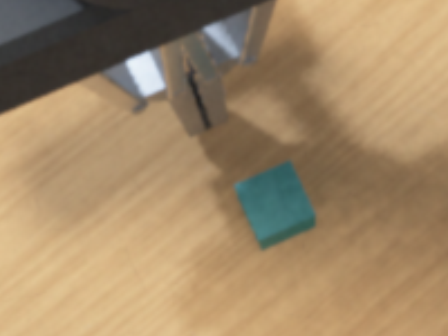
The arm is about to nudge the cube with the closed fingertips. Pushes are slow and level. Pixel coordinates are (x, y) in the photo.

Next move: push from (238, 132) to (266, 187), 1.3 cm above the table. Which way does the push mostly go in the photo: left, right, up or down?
down

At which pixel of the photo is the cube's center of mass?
(275, 206)

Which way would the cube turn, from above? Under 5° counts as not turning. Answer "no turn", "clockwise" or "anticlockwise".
no turn
